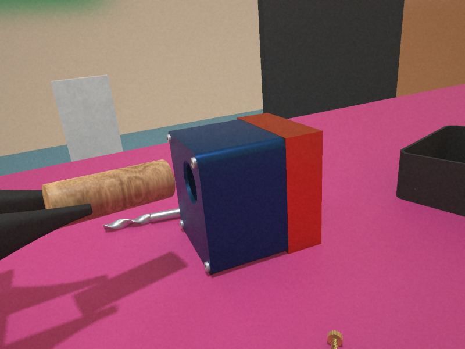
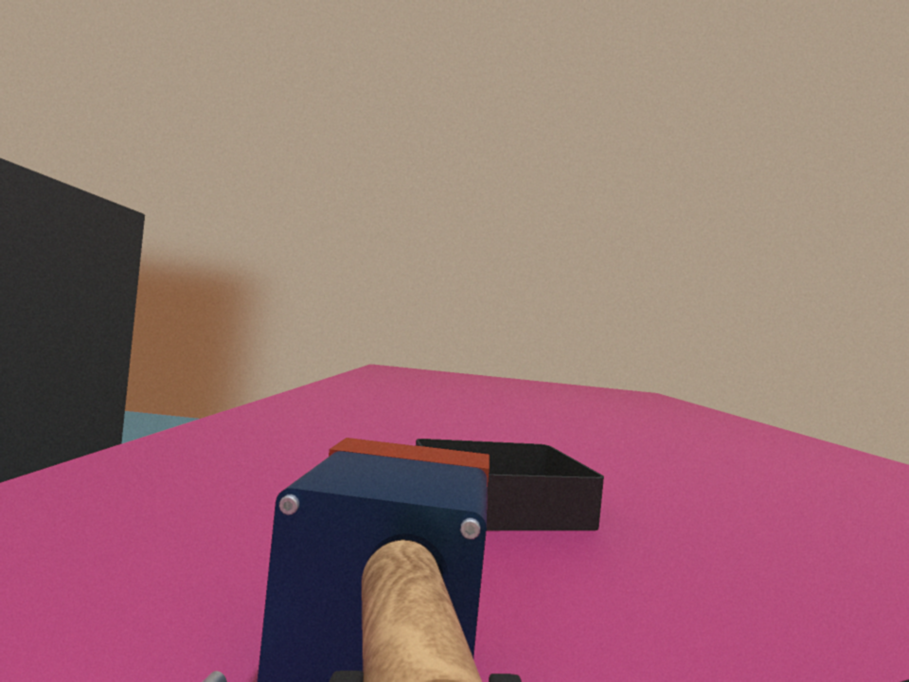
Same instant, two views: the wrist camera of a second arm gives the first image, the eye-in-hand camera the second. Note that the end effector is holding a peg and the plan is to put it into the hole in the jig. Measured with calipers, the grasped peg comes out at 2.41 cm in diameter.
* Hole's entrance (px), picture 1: (189, 182)
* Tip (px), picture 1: (165, 178)
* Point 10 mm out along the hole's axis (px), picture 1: (174, 185)
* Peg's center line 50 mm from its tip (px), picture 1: (82, 199)
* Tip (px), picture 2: (400, 579)
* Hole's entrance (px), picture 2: (406, 576)
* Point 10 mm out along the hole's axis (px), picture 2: (400, 591)
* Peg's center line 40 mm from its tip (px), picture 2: (415, 657)
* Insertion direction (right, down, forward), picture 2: [0.08, 0.01, 1.00]
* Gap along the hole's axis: 14.8 mm
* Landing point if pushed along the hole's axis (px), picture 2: (408, 558)
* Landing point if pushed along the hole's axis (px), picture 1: (188, 173)
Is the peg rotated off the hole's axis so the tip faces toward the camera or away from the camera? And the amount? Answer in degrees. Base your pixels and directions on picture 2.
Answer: Away, 7.7°
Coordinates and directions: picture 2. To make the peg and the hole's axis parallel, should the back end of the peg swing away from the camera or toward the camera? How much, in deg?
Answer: Away, 7.7°
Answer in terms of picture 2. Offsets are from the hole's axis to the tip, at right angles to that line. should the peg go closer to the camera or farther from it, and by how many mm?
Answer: farther from the camera, 6.1 mm
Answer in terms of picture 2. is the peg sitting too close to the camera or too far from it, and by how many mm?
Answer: too close to the camera, 6.1 mm
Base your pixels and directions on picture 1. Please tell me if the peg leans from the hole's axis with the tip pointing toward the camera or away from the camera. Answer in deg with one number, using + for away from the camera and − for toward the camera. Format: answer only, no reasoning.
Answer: 15.7
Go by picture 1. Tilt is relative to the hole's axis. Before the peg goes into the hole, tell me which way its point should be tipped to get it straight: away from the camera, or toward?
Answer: Toward
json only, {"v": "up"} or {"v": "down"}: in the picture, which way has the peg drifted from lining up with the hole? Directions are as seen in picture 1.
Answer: {"v": "up"}
